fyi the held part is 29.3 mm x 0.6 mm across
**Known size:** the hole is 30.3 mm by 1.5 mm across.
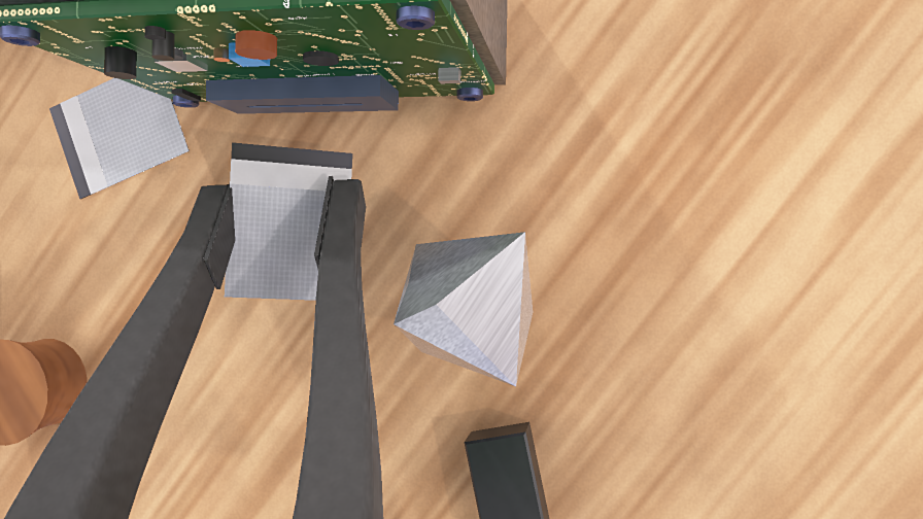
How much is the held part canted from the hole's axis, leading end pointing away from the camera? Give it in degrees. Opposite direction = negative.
-3

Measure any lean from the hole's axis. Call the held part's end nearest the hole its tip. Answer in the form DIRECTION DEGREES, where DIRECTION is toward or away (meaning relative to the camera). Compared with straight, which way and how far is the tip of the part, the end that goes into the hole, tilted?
toward 3

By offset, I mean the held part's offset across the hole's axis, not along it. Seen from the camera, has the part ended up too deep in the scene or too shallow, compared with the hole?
Too shallow

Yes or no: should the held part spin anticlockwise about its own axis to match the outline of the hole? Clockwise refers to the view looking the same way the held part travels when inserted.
yes

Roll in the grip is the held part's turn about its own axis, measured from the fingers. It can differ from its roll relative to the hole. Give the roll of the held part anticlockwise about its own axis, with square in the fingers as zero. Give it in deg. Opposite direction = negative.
-16

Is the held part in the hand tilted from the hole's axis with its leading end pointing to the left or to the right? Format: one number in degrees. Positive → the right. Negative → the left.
2
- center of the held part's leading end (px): [293, 148]
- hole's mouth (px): [304, 105]
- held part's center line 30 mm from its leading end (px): [287, 268]
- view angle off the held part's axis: 84°
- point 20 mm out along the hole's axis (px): [302, 184]
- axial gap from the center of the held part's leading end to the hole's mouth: 11 mm
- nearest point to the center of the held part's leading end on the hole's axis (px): [303, 150]
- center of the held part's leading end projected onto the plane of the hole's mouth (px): [294, 102]
